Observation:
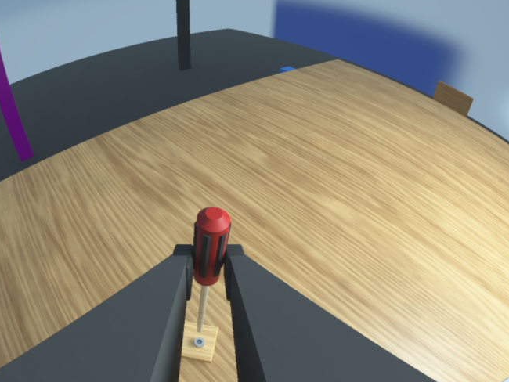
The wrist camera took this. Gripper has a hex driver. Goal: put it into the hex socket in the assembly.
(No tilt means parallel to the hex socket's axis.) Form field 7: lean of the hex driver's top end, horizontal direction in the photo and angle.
Right, 4°
